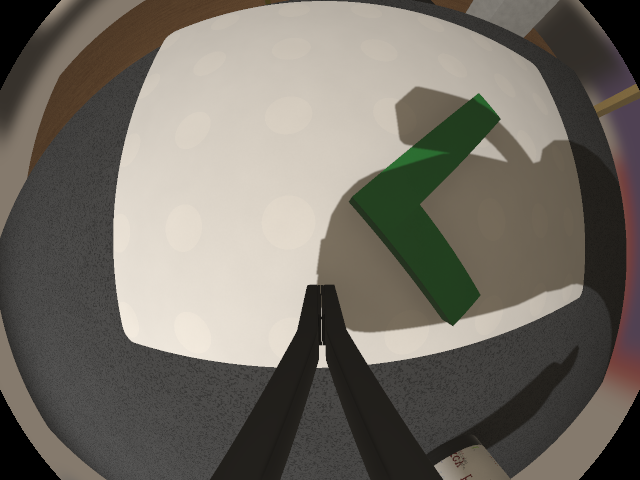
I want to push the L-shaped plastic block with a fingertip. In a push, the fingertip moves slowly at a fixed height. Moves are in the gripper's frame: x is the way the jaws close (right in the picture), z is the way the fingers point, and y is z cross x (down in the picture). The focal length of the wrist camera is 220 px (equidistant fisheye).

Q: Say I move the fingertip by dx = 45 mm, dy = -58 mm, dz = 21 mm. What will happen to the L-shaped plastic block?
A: It slides, and turns clockwise by about 20° (seen from above).

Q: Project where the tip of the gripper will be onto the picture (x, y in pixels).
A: (410, 165)

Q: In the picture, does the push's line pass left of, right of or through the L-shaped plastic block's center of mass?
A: Left of it

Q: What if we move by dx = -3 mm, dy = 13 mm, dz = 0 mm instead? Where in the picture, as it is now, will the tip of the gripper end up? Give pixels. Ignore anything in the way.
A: (316, 321)

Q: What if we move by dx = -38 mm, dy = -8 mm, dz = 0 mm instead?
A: (236, 284)
